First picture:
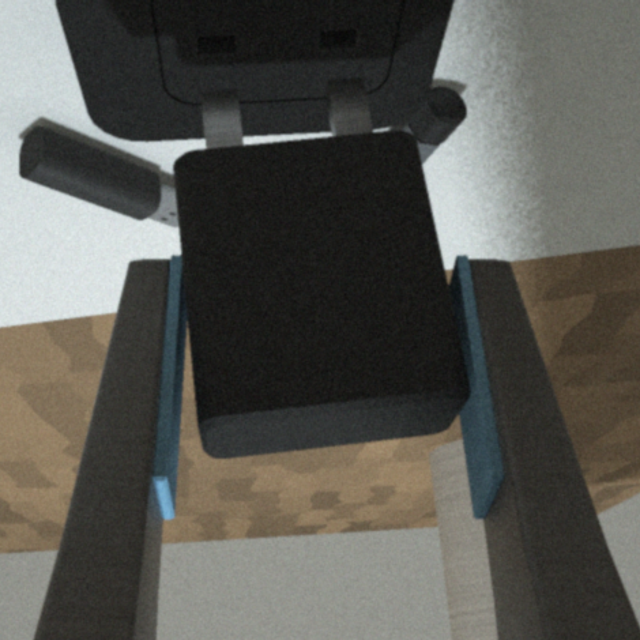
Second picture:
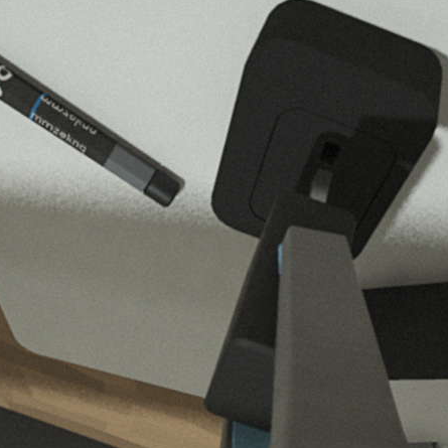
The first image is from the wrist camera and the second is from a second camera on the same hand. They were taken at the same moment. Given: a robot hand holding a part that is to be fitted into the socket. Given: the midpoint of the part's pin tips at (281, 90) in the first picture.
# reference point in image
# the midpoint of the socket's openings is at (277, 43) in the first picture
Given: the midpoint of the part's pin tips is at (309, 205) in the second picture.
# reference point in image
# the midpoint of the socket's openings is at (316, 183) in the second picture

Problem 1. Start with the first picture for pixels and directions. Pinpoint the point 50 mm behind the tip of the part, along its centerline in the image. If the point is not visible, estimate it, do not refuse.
(321, 356)

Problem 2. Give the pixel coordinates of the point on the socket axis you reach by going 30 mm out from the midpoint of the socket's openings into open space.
(290, 189)

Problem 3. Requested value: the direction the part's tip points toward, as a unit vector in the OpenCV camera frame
[-0.12, -0.92, 0.38]

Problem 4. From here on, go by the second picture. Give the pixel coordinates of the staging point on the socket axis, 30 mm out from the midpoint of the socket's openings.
(296, 256)

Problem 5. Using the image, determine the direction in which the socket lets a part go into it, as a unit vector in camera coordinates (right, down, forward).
[0.25, -0.79, 0.56]

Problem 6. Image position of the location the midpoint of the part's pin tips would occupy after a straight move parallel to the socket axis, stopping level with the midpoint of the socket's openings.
(315, 183)

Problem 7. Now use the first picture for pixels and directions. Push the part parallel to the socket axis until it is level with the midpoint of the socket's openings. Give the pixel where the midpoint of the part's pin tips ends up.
(277, 44)

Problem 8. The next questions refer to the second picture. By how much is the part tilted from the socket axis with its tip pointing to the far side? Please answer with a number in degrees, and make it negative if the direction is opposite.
-3

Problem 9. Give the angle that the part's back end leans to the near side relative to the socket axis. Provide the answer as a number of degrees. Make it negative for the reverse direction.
-3

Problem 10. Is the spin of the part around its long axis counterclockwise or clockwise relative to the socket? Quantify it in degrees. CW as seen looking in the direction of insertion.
0°

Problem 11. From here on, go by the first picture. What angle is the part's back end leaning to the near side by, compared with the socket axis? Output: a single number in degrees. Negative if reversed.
0
